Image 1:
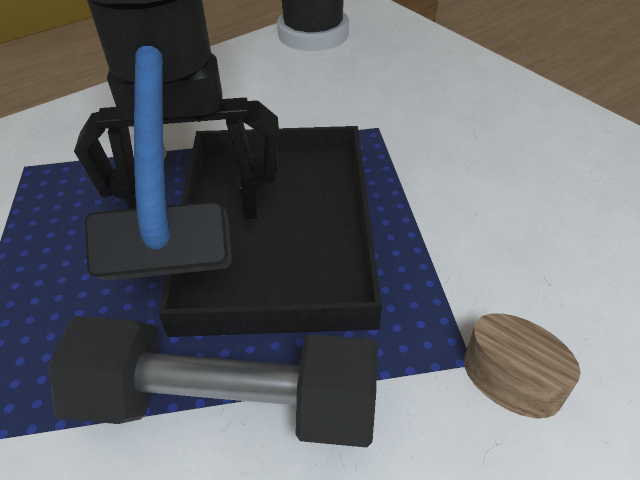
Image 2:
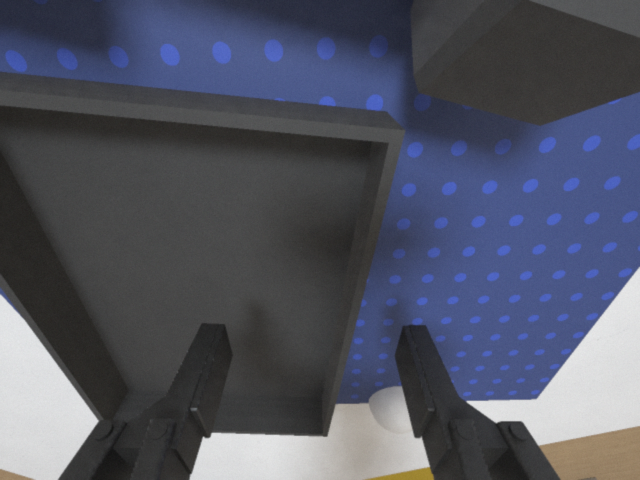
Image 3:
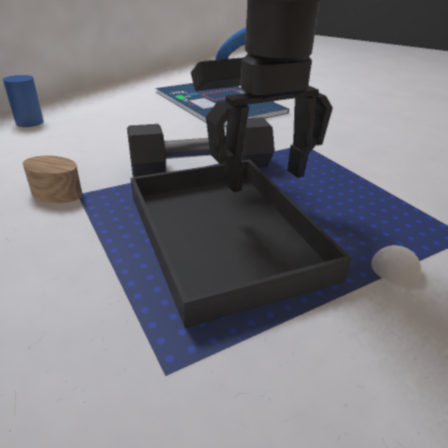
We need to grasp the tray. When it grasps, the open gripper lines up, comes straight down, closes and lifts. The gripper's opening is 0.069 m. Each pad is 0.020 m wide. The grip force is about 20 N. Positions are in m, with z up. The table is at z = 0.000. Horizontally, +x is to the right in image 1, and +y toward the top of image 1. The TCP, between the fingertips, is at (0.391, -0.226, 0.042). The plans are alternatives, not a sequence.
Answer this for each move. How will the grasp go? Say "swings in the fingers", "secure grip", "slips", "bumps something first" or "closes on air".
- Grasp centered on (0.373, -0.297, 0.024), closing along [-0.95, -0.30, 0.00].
bumps something first
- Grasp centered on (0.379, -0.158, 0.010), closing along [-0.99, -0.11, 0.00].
secure grip
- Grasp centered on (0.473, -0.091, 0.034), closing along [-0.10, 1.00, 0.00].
closes on air
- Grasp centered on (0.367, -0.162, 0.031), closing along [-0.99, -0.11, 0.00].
closes on air
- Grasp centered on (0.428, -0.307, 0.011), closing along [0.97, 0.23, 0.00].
bumps something first
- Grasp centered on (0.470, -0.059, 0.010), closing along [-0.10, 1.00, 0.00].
bumps something first
